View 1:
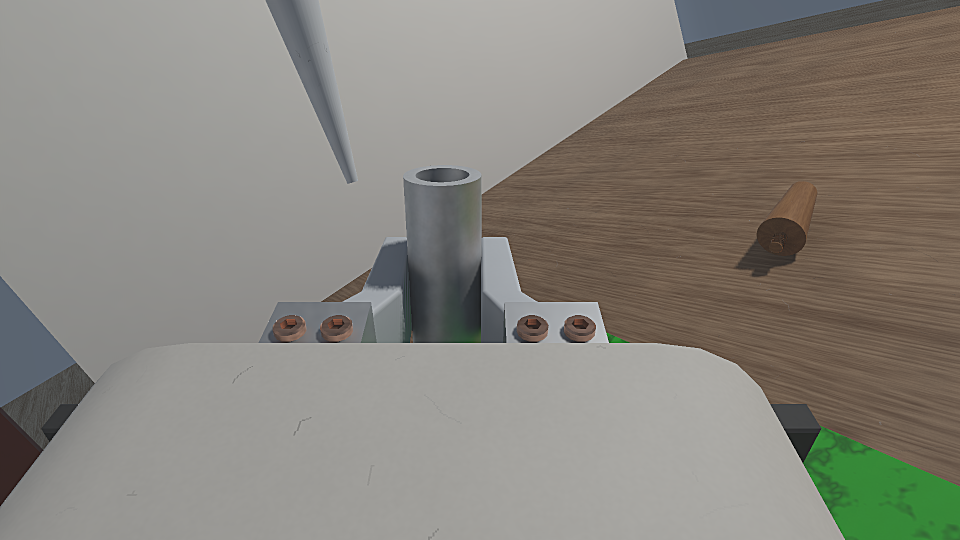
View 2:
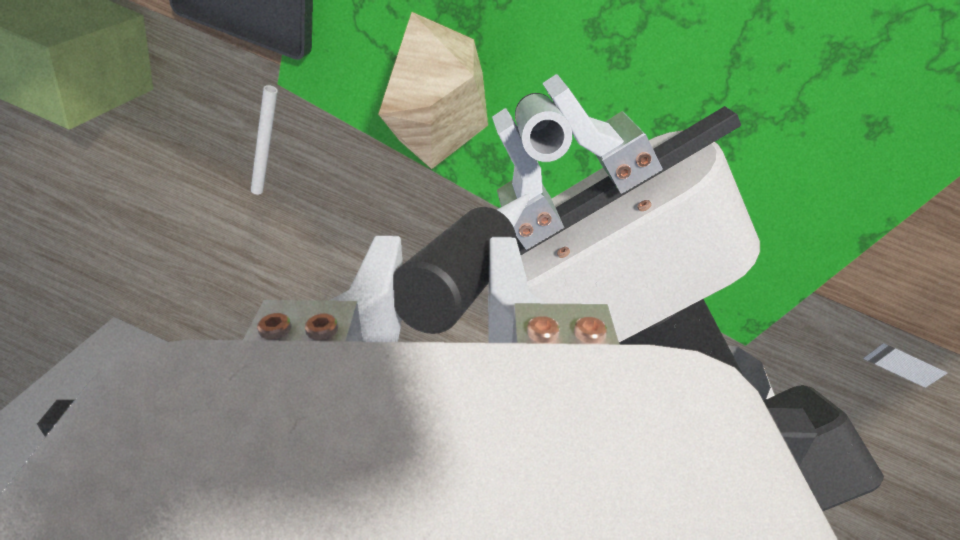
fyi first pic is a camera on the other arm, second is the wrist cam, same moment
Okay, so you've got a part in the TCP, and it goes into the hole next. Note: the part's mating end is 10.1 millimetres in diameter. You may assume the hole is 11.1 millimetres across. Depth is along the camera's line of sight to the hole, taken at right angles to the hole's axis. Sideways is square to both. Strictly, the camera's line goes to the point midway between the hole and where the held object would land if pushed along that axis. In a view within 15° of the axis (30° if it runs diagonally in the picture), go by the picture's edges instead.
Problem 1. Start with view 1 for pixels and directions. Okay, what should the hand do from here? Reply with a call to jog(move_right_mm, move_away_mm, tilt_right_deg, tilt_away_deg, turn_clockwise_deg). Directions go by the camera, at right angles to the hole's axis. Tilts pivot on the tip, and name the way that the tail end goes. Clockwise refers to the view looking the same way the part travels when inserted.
jog(17.2, 10.5, 14, -14, 0)
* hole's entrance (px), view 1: (442, 174)
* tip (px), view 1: (352, 182)
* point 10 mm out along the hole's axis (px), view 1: (441, 125)
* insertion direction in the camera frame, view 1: [0.00, 0.91, 0.42]
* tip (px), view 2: (526, 196)
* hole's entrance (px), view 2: (547, 137)
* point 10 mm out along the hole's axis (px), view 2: (550, 143)
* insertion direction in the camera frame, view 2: [0.00, -0.42, 0.91]
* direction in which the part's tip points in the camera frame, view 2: [0.34, -0.38, 0.86]
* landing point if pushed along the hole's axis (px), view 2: (526, 195)
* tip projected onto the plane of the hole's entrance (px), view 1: (353, 193)
